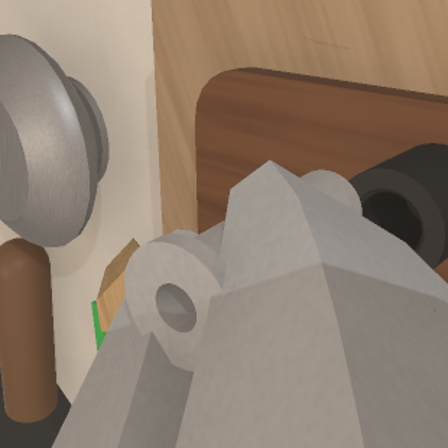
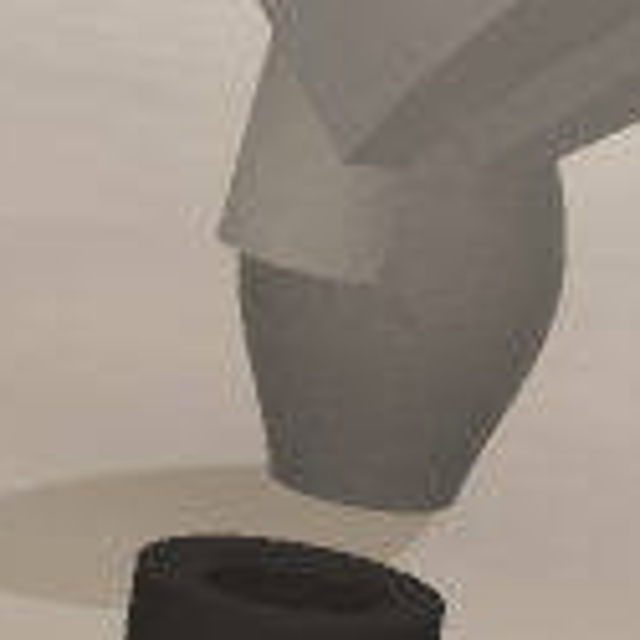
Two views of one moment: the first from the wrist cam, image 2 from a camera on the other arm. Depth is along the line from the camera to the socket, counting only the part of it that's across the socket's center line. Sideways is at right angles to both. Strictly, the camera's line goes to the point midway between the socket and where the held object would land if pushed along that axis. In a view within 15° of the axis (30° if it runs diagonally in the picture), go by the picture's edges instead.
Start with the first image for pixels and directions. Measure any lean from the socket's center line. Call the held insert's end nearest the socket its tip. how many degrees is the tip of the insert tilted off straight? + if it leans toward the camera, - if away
-5°
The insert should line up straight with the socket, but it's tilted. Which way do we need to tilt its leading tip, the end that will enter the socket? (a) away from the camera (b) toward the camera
b
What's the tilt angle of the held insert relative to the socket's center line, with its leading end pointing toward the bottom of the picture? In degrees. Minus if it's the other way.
-4
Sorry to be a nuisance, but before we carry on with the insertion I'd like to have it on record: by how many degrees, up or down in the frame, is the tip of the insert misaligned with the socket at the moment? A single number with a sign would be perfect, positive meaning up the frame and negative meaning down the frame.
+4°
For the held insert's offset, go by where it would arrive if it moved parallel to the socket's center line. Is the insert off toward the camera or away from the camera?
toward the camera
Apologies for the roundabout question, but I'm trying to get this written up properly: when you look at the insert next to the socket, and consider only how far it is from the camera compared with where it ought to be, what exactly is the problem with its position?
It's too close to the camera
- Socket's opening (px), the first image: (387, 226)
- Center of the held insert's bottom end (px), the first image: (326, 206)
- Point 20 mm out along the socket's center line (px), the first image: (303, 278)
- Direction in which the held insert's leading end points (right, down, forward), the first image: [0.60, -0.30, 0.74]
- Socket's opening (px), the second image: (290, 581)
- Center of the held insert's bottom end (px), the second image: (296, 258)
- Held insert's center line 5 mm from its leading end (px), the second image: (321, 169)
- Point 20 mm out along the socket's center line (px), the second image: (352, 216)
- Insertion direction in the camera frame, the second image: [-0.14, 0.94, 0.31]
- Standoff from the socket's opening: 16 mm
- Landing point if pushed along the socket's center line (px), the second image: (250, 537)
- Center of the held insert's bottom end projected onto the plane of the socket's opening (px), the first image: (392, 172)
